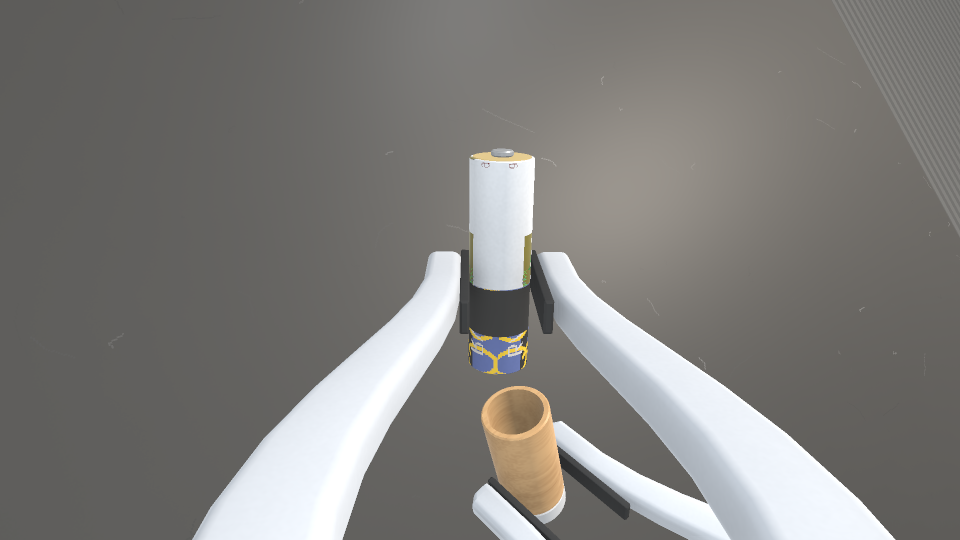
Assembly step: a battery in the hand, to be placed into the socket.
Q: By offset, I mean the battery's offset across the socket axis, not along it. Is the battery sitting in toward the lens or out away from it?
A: in
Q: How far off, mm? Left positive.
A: 1.4 mm
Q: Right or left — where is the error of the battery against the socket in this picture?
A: Left
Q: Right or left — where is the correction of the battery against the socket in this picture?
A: Right
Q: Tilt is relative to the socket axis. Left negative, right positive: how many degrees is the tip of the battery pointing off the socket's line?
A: -13°
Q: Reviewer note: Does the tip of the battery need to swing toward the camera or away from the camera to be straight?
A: The tip needs to swing 15° away from the camera.
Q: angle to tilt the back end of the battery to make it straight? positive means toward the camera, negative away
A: +15°
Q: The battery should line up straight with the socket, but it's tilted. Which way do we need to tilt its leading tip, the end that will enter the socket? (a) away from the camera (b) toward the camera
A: a
